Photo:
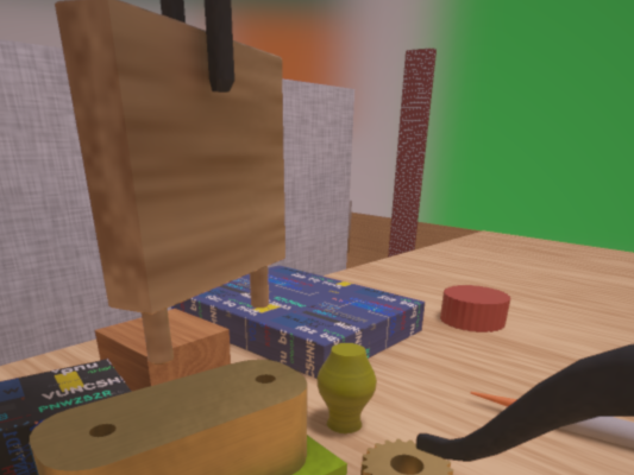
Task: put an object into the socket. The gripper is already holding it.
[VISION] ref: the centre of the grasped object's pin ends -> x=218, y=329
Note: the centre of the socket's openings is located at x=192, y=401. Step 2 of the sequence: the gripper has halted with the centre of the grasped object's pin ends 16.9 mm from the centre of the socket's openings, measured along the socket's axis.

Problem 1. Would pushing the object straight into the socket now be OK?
Not yet. Turn the object 28 degrees clockwise, as seen from its back end. Shift the object 8 mm left and 7 mm to the near side. Then guide it straight in.
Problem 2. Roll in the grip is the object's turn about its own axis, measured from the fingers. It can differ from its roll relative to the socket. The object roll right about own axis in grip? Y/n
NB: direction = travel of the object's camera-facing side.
Yes
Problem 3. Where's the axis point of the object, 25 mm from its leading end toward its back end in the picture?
x=210, y=232
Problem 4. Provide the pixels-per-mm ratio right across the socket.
4.0
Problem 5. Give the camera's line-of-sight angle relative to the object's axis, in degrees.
70
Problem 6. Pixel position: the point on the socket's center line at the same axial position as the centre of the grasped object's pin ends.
x=186, y=342
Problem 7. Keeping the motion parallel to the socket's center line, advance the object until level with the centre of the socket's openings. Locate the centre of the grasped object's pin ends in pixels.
x=222, y=386
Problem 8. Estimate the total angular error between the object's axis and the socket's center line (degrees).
1
